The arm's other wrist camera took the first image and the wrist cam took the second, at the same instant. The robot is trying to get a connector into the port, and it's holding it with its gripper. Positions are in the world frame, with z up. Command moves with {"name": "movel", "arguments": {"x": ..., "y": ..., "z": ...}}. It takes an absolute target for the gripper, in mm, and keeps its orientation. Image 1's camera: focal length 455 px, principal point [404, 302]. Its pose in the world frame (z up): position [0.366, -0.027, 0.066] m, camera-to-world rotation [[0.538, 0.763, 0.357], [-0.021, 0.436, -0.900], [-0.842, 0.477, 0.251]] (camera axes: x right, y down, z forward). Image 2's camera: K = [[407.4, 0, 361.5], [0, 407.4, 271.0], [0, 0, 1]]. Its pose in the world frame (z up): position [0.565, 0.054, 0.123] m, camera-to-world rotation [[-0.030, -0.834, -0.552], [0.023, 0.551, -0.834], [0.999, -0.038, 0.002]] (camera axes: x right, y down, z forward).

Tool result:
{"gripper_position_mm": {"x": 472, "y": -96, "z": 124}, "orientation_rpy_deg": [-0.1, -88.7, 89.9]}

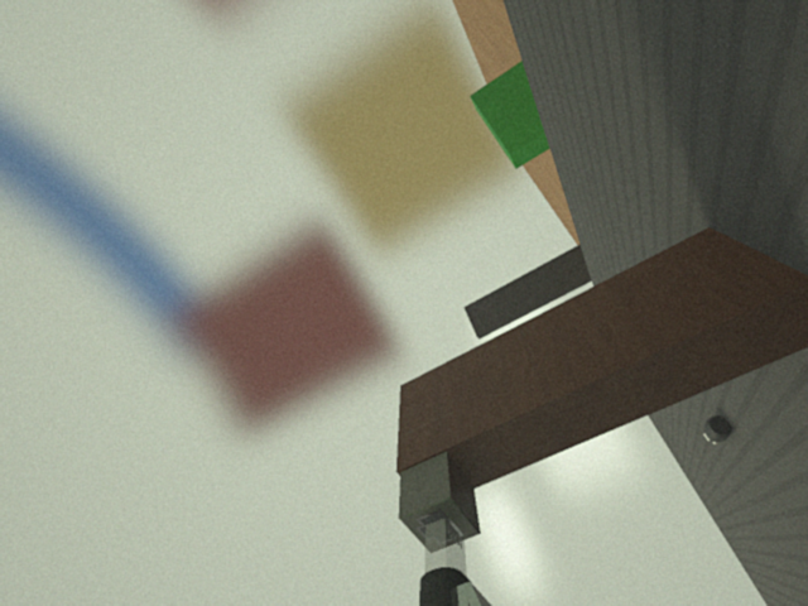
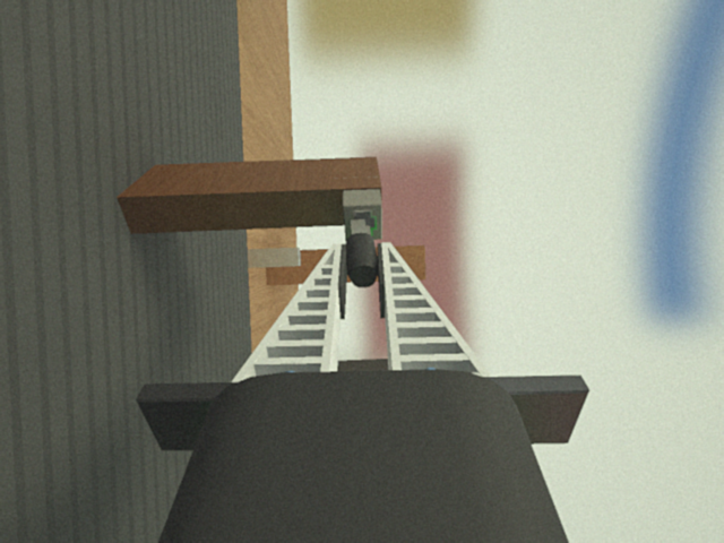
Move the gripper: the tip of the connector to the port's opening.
{"name": "movel", "arguments": {"x": 474, "y": -100, "z": 127}}
